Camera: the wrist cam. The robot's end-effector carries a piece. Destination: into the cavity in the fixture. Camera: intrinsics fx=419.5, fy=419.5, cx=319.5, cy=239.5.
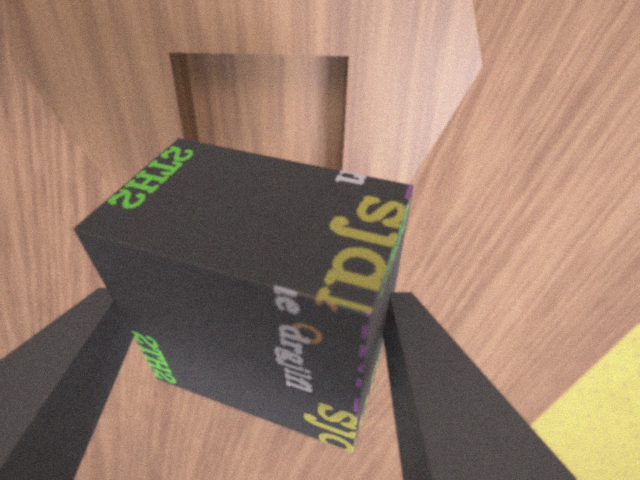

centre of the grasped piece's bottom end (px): [294, 248]
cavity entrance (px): [264, 140]
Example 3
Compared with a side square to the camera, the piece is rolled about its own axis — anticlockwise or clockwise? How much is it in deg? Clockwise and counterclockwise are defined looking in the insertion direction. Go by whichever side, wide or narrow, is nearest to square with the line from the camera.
23° anticlockwise
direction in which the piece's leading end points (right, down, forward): [0.34, -0.65, 0.68]
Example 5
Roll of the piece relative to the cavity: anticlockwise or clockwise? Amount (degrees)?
0°
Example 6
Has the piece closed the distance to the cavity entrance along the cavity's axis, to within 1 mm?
no
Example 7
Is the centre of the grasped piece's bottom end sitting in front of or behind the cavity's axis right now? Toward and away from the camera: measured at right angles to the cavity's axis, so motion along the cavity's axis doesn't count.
behind
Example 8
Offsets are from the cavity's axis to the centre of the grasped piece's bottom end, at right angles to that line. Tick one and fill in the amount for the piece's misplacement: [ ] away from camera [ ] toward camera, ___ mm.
Away from camera, 5 mm
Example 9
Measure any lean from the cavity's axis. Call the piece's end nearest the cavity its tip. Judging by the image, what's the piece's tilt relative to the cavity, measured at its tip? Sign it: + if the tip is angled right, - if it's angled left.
18°
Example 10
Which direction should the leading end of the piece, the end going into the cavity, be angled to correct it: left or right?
left
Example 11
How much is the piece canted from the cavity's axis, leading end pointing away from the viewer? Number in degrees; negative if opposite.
-13
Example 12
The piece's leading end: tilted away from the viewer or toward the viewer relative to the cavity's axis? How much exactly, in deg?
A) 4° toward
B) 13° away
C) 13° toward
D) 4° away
C
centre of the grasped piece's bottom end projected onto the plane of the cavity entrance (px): [301, 162]
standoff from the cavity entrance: 48 mm
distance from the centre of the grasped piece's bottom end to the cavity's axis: 14 mm
